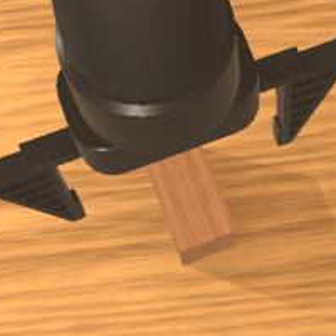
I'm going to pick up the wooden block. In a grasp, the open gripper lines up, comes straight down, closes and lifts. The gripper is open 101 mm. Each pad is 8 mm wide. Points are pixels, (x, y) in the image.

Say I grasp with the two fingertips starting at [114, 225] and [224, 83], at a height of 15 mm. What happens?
It slips out as the fingers close.
